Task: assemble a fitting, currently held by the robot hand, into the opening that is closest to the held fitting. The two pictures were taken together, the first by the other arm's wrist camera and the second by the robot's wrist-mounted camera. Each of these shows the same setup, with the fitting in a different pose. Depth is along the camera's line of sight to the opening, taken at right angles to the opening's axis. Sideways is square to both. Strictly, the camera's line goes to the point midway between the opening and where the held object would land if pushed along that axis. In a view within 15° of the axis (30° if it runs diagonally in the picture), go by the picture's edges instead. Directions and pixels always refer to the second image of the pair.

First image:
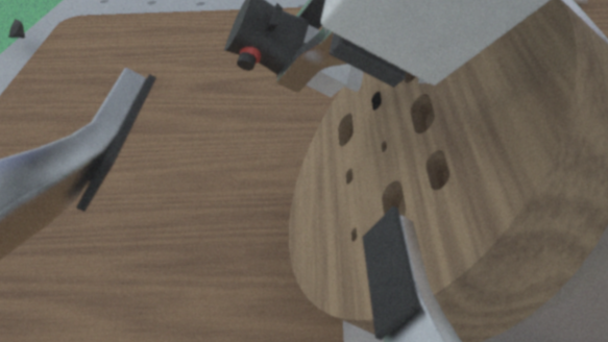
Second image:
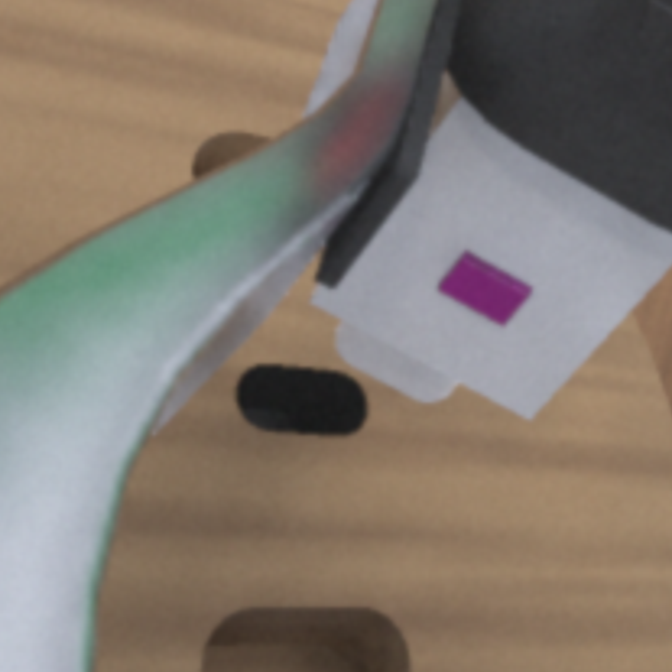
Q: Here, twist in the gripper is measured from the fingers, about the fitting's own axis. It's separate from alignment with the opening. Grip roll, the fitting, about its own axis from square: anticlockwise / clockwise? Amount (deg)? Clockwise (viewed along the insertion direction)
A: 6° clockwise
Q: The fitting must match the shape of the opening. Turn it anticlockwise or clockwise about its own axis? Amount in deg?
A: 26° anticlockwise
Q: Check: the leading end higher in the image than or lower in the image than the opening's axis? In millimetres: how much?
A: 2.7 mm lower
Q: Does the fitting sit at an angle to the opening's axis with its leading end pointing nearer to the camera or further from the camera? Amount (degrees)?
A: 5° nearer
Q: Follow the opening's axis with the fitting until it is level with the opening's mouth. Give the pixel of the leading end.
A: [325, 423]

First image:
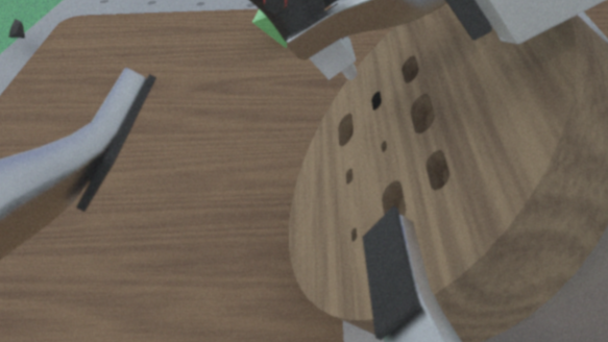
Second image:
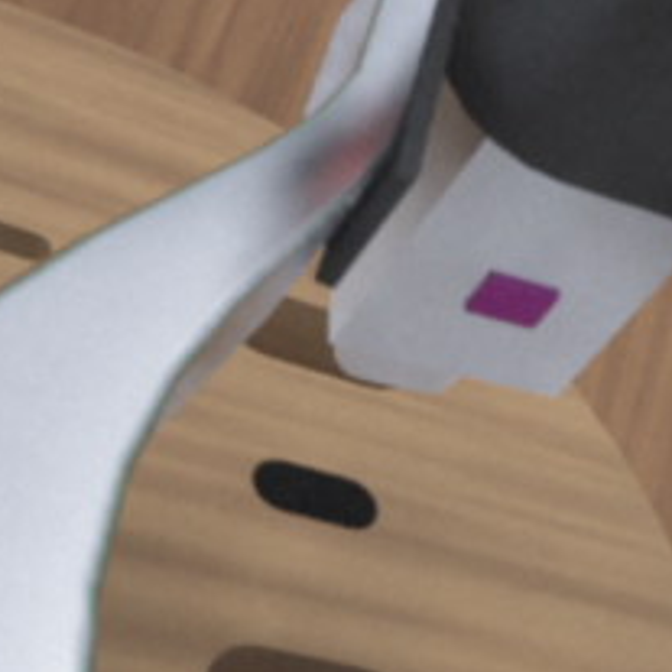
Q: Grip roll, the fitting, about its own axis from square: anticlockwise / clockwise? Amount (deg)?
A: 11° anticlockwise
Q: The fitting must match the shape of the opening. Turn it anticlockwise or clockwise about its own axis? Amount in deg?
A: 5° clockwise
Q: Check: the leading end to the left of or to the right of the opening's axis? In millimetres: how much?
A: 0.6 mm left
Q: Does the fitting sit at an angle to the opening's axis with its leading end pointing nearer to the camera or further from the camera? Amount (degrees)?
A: 12° further
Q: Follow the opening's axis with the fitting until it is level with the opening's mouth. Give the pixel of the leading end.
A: [280, 536]

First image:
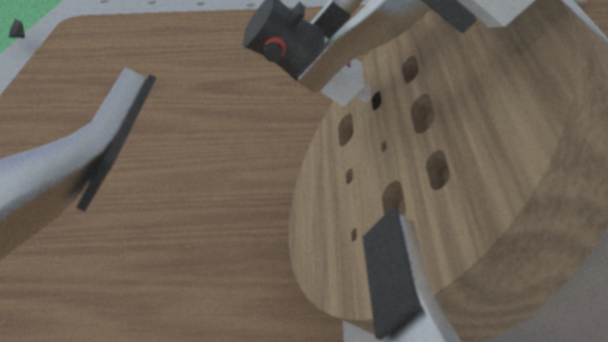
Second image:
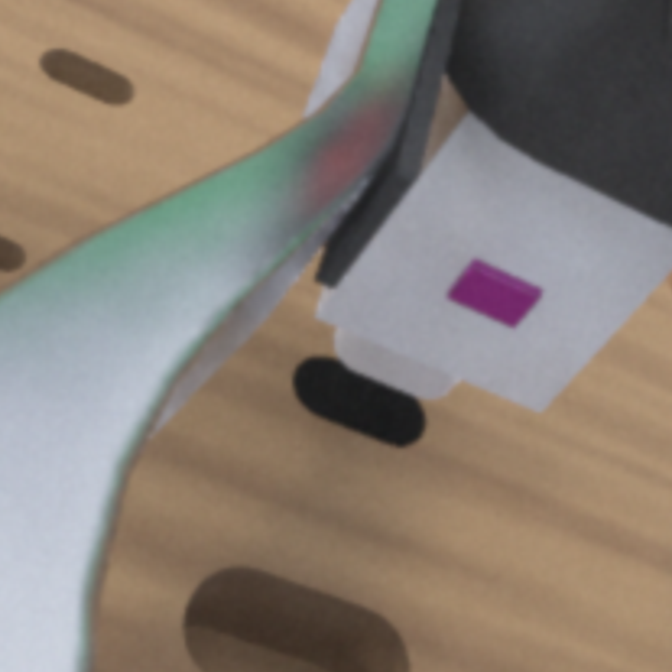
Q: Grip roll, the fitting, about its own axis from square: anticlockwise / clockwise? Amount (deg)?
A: 0°
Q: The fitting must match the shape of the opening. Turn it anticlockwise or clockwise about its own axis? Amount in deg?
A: 0°
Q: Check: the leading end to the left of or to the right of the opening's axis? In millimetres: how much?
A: 0.0 mm
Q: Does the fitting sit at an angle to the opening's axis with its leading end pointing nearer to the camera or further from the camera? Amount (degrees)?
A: 0°
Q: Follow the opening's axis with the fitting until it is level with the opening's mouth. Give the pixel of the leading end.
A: [360, 400]

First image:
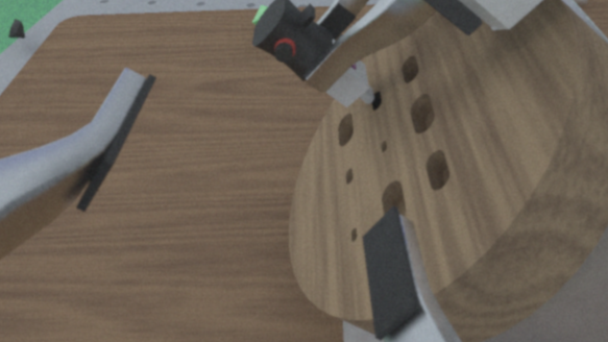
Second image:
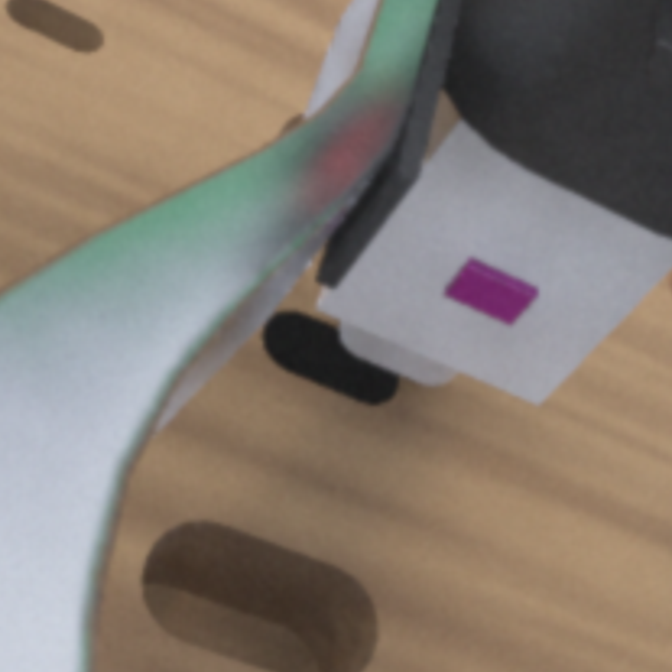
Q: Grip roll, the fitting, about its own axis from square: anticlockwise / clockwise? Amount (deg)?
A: 1° clockwise
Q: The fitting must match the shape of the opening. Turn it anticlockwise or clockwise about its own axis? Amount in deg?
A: 1° anticlockwise
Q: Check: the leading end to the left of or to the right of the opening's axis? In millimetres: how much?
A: 3.5 mm right
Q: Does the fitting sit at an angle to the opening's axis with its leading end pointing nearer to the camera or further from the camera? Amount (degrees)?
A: 3° further
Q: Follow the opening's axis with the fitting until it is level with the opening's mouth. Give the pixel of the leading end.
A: [387, 358]

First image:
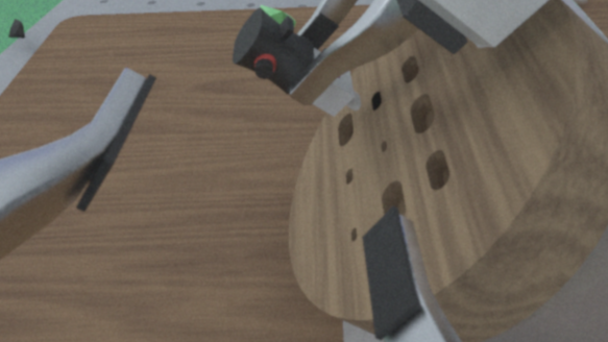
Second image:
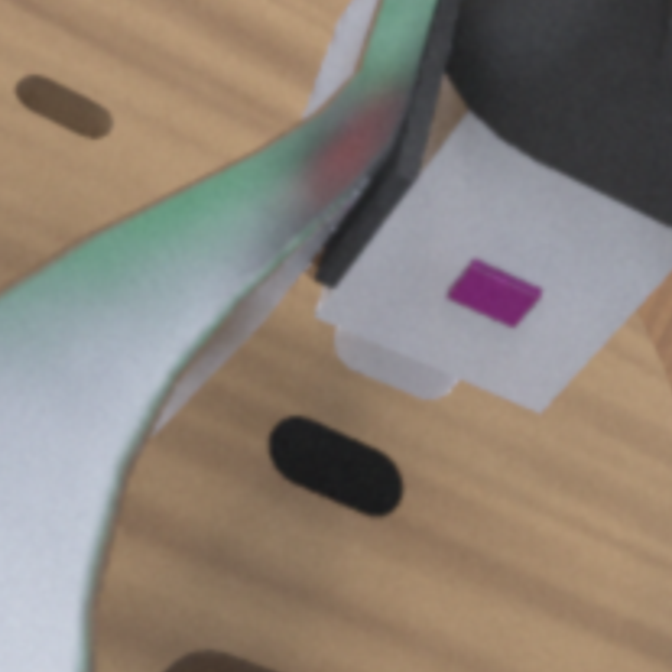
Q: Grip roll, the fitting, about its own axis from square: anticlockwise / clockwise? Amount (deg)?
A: 0°
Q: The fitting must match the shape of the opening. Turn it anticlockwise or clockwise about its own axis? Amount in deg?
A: 0°
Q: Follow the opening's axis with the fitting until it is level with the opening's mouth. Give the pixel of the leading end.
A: [352, 403]

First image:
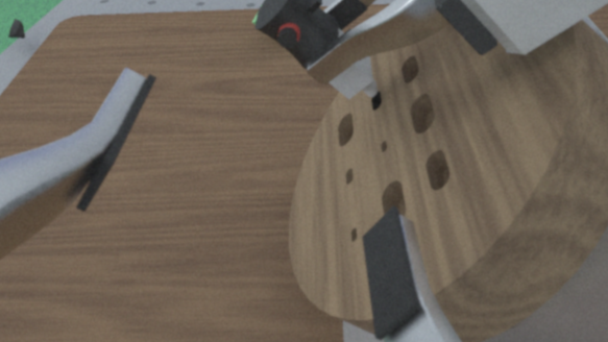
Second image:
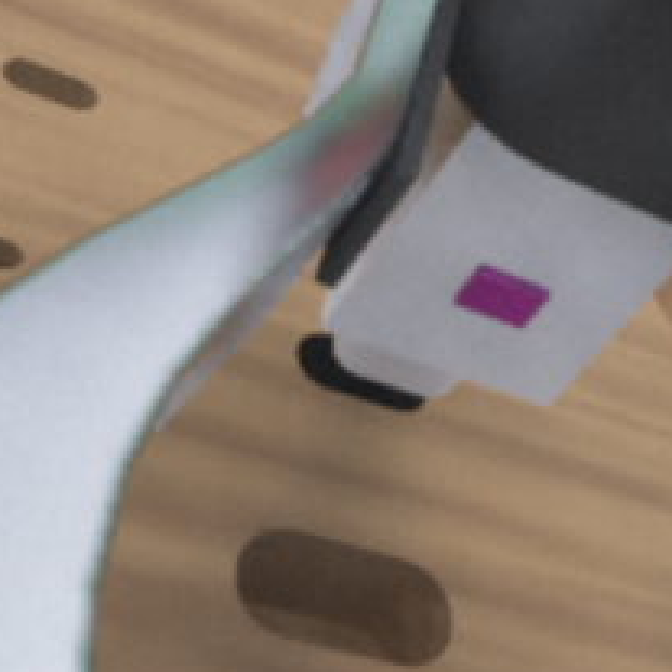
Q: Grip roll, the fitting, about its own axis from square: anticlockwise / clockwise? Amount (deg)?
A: 5° anticlockwise
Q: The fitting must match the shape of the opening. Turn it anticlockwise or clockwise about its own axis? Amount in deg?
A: 1° anticlockwise
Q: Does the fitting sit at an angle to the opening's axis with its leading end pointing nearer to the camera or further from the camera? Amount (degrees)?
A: 6° further
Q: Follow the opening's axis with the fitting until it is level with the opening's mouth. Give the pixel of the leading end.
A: [360, 405]
